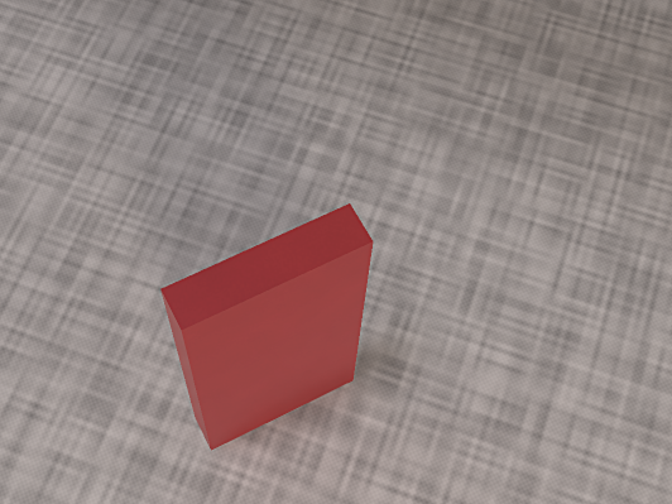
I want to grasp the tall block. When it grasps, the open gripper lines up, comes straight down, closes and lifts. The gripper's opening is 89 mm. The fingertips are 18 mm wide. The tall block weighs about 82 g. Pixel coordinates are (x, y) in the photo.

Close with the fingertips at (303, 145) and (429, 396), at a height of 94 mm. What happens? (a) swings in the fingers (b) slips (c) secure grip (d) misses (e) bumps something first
c
